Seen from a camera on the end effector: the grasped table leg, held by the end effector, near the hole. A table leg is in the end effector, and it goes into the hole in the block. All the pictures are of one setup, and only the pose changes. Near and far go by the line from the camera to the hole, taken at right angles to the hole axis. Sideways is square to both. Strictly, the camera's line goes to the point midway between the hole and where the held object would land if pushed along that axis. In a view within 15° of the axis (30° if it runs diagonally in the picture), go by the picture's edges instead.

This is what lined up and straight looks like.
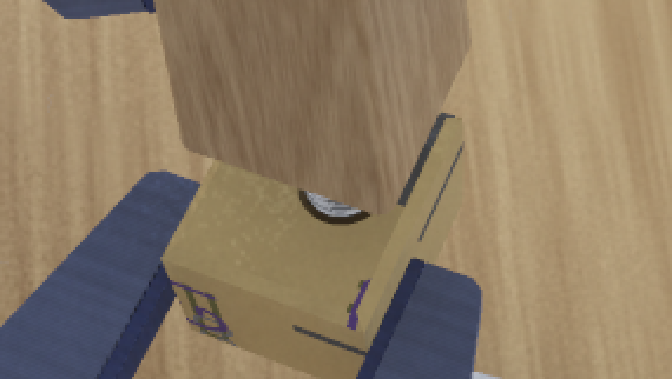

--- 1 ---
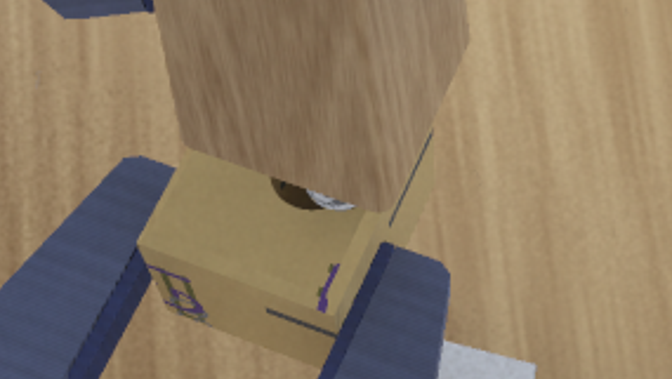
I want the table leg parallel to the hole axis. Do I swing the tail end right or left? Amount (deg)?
0°

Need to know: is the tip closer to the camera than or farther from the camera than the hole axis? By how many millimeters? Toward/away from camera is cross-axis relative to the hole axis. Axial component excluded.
2.5 mm closer

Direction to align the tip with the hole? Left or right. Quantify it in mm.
2.7 mm left

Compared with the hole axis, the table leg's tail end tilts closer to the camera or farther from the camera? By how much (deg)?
0°

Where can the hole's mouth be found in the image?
(313, 171)

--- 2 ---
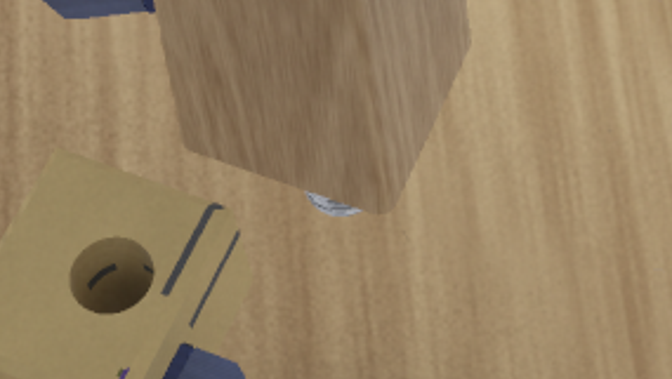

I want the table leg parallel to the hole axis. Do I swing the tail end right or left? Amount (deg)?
0°

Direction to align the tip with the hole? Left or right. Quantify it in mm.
25.8 mm left

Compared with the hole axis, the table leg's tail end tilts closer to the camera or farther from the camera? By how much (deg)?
0°

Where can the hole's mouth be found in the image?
(111, 275)

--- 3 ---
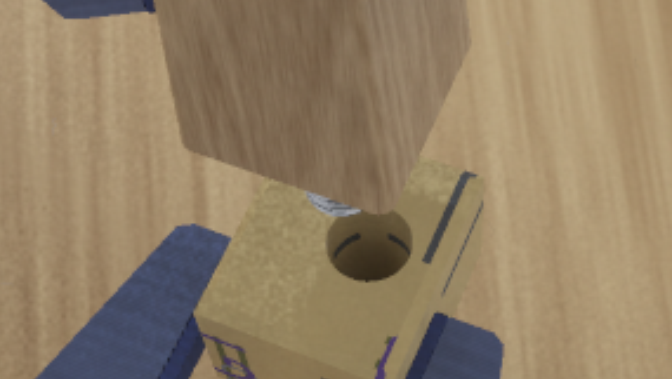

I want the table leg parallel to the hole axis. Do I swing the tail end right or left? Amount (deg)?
1° right

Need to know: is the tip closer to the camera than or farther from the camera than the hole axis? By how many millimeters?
3.1 mm farther

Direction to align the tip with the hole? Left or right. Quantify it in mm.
2.0 mm right

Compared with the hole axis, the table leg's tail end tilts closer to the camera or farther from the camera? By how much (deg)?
0°

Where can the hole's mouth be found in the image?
(369, 242)

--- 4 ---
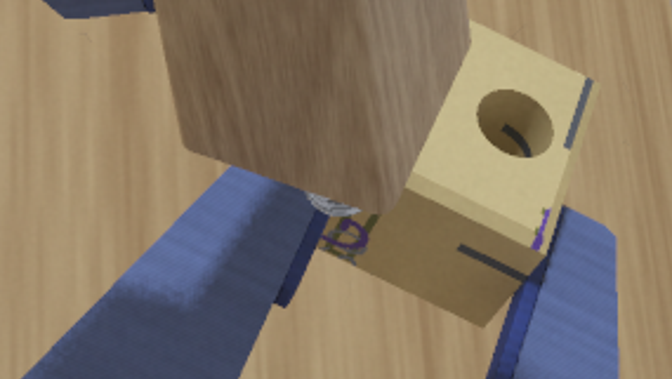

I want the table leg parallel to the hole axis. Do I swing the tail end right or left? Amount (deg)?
17° right

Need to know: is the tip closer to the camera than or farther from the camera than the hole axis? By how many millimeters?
21.3 mm closer

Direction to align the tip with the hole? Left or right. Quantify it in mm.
12.0 mm right

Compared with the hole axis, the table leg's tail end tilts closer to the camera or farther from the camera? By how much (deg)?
14° closer

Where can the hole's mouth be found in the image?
(515, 123)

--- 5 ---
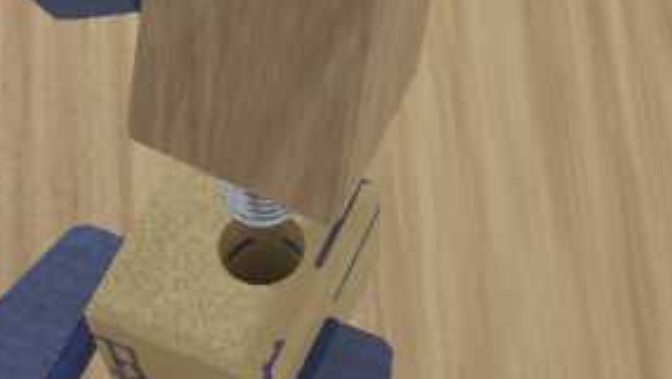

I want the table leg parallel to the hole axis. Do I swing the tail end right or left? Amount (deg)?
9° left

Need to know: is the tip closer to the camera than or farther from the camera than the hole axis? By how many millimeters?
1.6 mm farther

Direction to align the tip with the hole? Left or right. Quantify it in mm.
0.7 mm left

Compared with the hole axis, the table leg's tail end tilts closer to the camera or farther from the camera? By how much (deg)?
0°

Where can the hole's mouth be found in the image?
(261, 246)

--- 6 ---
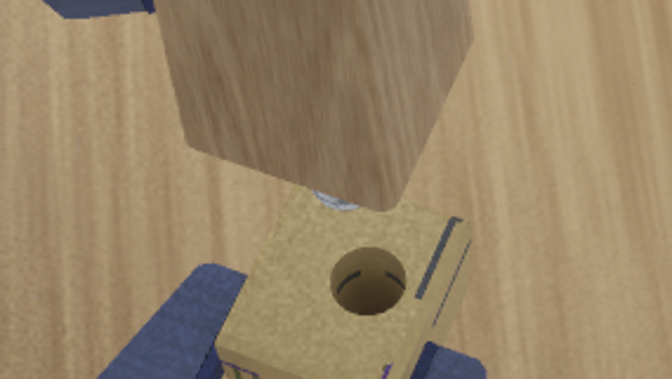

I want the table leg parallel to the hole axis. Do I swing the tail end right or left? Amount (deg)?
1° right

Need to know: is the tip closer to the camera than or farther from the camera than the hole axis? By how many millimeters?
1.7 mm closer

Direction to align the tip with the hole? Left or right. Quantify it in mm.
0.7 mm right

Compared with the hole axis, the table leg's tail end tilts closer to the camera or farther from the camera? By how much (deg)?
1° closer

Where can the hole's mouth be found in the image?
(368, 280)

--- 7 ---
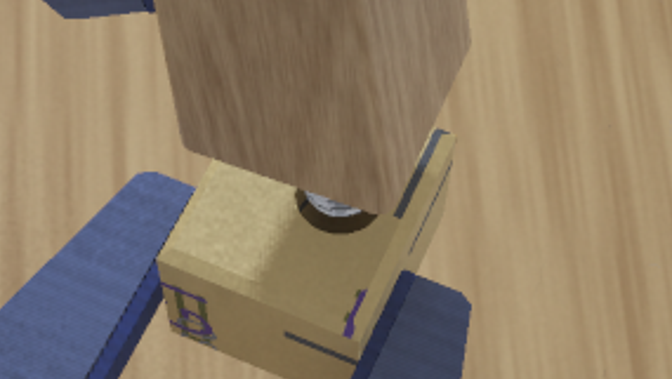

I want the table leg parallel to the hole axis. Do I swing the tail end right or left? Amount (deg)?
6° right

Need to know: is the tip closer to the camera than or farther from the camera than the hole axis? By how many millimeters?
0.1 mm farther

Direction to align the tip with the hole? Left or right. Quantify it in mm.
0.2 mm left

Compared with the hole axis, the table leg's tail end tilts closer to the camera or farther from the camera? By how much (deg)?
1° closer

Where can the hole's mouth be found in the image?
(339, 195)
